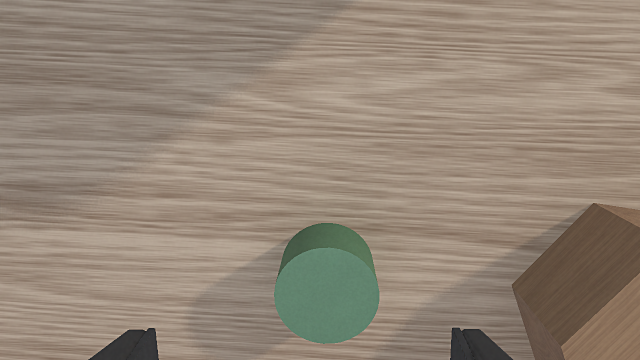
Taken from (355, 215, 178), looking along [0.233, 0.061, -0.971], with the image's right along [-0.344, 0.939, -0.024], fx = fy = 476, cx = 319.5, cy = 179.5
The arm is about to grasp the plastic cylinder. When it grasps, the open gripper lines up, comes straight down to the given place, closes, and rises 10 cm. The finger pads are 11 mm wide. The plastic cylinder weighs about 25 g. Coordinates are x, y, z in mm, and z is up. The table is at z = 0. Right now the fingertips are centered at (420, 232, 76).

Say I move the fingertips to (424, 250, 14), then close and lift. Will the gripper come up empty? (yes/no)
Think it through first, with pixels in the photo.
Open fingertips: (259, 275) and (451, 274)
Their height above the table: 14 mm
Way in: clear.
The fingers overlap it by 12 mm from their tips.
Width at the pads: 36 mm
Once gripped, the pads press on it head-on.
Weight: about 25 g
Center of mass: (327, 280), 3 mm horizontally from the middle of where it's gripped
The pads can hold that.
Answer: no
